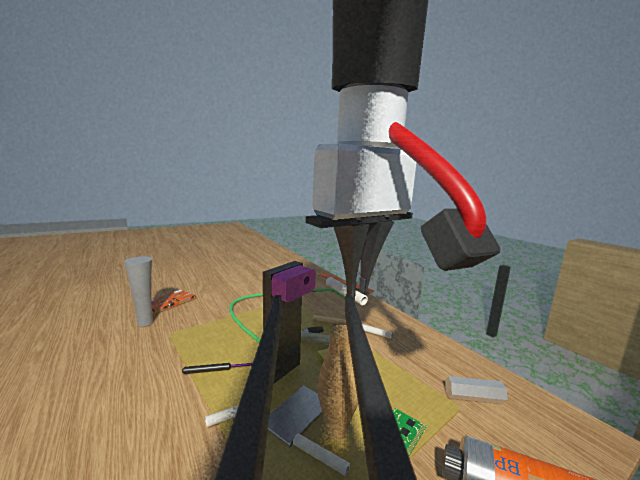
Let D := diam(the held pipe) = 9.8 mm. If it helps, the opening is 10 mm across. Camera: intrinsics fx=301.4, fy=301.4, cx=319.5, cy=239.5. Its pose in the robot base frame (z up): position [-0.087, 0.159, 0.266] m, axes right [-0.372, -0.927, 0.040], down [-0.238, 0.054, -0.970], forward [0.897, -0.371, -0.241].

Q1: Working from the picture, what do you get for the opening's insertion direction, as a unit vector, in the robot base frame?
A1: [0.86, 0.52, 0.00]

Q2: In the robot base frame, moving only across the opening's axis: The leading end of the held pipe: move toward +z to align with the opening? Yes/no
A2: No

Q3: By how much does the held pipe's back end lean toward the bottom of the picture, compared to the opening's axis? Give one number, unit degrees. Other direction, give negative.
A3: +8.3

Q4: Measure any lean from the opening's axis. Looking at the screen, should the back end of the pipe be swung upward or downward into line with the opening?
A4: upward

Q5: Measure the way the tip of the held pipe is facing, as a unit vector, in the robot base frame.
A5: [0.97, 0.23, 0.01]

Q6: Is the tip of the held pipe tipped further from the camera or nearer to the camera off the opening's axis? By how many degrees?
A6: Further, 15.6°

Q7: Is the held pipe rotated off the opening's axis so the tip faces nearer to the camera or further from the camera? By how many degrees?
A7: Further, 15.6°

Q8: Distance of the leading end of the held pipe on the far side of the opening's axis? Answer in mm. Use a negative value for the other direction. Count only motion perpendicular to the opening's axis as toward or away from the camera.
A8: +2.6

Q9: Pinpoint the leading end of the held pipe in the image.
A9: (329, 281)

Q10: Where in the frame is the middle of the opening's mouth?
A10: (306, 280)

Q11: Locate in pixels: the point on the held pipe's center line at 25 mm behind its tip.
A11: (344, 289)

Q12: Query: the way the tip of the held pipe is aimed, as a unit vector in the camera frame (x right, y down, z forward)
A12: [-0.58, -0.23, 0.78]

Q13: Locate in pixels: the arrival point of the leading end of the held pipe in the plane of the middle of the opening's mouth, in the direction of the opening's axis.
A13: (309, 275)
